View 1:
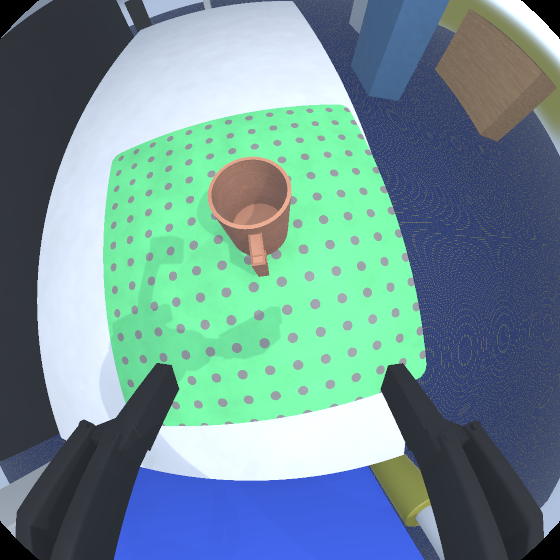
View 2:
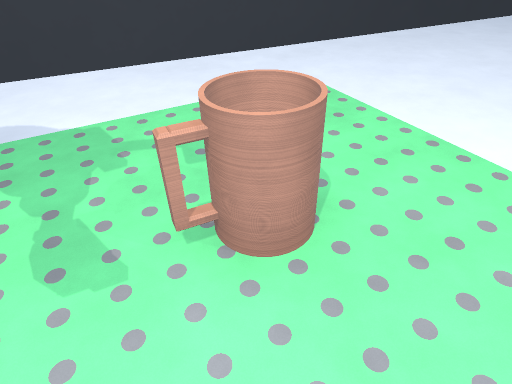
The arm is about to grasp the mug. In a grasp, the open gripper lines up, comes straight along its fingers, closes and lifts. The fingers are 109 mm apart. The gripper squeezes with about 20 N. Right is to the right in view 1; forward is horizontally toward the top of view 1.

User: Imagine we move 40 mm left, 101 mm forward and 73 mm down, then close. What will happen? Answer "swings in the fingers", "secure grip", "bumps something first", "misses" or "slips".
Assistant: slips

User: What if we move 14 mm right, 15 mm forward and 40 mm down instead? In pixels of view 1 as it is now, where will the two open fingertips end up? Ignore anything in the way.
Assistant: (219, 341) and (378, 339)

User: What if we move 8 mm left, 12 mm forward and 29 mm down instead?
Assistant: (182, 346) and (353, 348)

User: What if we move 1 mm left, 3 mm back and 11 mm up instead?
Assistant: (165, 387) and (390, 388)

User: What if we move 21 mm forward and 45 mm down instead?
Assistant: (202, 330) and (357, 331)

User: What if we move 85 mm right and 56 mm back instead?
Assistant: (333, 468) and (474, 429)

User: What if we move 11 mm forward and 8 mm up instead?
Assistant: (168, 360) and (391, 361)

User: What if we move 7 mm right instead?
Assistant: (187, 378) and (394, 376)

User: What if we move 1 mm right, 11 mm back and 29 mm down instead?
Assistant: (197, 380) and (365, 380)
